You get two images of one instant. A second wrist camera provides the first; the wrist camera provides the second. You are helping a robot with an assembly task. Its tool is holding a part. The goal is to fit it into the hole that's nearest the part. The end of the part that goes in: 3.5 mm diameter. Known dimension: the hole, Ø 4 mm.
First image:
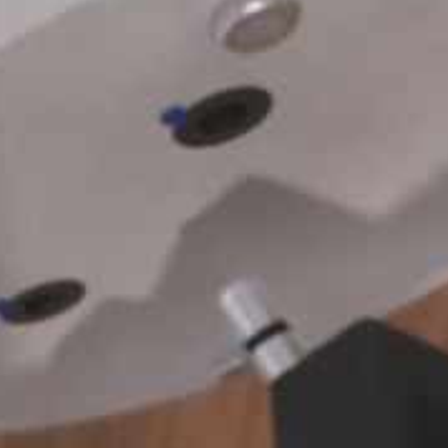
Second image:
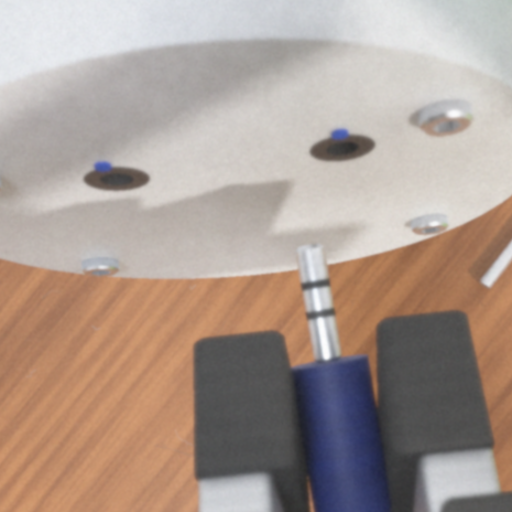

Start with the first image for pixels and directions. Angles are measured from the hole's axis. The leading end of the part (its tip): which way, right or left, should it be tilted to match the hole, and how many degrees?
Right, 9.9°

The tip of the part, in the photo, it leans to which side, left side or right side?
left

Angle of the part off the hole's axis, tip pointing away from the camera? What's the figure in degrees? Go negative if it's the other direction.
-6.7

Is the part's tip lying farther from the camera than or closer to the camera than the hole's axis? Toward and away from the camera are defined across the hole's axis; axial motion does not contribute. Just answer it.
farther

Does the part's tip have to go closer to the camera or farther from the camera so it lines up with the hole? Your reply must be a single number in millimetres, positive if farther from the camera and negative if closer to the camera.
-4
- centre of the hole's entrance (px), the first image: (222, 117)
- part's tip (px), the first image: (234, 285)
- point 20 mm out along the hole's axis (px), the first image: (321, 355)
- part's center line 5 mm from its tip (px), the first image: (269, 341)
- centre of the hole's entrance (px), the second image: (342, 148)
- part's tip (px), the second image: (309, 245)
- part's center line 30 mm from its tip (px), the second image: (350, 490)
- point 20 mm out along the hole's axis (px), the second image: (361, 311)
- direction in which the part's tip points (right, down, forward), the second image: [-0.17, -0.98, -0.08]
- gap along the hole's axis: 11 mm
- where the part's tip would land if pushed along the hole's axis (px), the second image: (299, 154)
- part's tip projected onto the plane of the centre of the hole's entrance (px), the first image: (183, 157)
